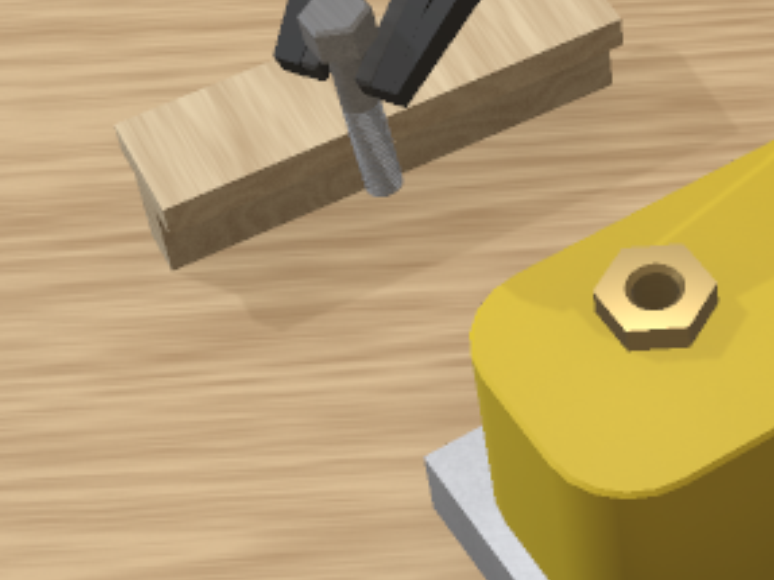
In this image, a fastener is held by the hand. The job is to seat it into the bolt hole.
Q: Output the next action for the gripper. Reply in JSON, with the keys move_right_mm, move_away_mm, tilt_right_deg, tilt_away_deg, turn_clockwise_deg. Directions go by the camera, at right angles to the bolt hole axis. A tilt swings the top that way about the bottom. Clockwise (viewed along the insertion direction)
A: {"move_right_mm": 31.3, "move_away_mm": -19.4, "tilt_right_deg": 4, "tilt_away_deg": -3, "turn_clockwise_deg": 0}
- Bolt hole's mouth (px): (654, 287)
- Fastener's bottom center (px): (384, 183)
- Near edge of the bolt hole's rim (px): (658, 305)
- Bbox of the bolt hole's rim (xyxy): [631, 268, 678, 305]
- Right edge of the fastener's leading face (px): (403, 180)
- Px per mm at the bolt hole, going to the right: 8.2
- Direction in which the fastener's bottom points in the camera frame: [0.13, 0.69, 0.72]
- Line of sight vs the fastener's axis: 45°
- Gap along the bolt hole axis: 3.9 mm
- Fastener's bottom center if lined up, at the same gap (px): (653, 266)
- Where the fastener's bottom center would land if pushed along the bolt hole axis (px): (388, 204)
